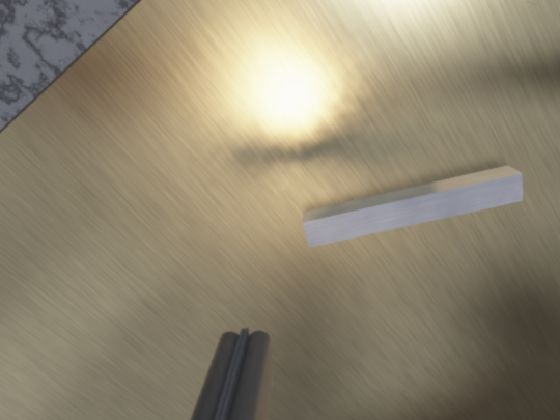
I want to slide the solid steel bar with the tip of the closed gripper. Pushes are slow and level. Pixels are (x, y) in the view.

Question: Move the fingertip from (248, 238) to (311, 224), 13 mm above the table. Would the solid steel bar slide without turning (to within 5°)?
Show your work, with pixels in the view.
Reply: In the view, it goes mostly right.
The center of mass is at (408, 206).
The push's line passes through the center of mass.
Pushing right, through the center of mass, slides it with almost no turn.
Answer: Yes.
